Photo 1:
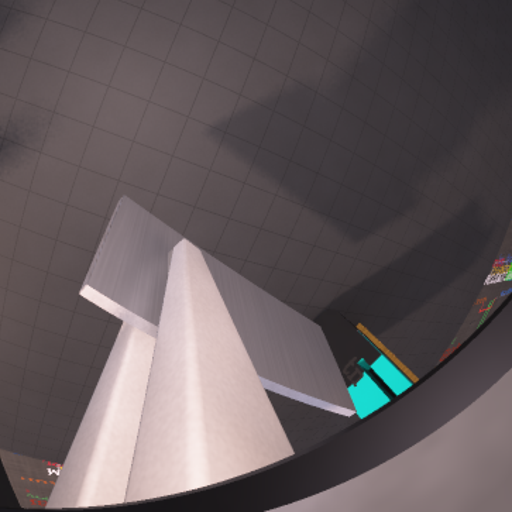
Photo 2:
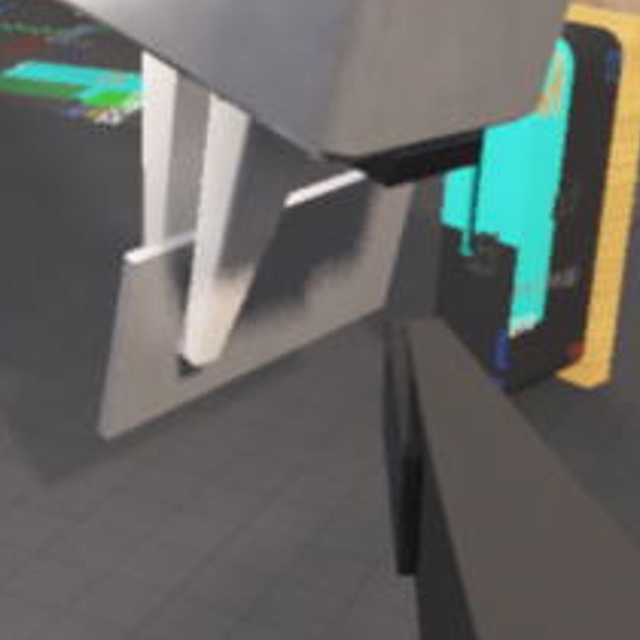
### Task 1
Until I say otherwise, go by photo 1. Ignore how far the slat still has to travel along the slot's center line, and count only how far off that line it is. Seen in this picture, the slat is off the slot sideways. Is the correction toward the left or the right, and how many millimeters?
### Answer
Toward the right, 5.4 mm
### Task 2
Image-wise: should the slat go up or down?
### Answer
Down
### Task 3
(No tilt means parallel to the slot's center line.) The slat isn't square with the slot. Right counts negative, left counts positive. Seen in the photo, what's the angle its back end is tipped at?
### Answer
4.4°
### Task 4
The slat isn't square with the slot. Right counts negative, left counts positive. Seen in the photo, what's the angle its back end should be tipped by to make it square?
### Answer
-4.4°
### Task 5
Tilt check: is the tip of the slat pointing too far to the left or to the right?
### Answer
right
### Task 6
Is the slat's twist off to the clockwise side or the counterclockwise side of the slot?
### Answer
clockwise
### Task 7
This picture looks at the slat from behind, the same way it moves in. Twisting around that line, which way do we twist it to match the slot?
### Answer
Counterclockwise.
